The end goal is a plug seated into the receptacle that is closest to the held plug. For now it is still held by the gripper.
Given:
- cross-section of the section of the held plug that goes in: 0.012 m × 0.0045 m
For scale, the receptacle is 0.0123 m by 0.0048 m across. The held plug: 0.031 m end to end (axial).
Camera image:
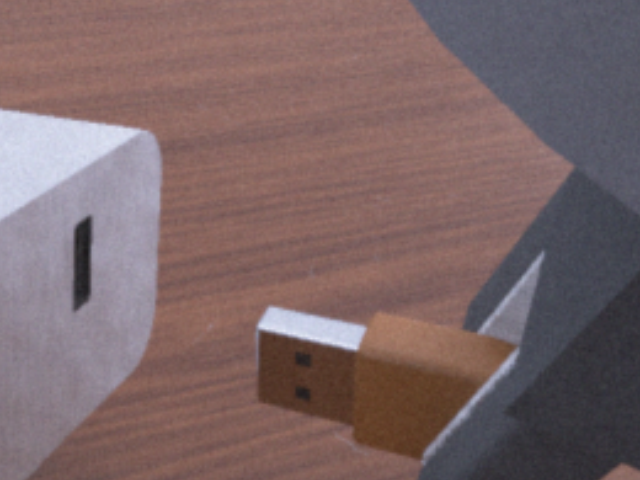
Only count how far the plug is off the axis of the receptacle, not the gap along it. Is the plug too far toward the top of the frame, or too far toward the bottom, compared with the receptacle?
Too far toward the bottom
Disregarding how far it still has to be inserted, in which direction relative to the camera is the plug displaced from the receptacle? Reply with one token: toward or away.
toward
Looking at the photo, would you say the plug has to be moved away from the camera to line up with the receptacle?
Yes
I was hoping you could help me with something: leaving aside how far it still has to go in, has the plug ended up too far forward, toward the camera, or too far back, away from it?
forward
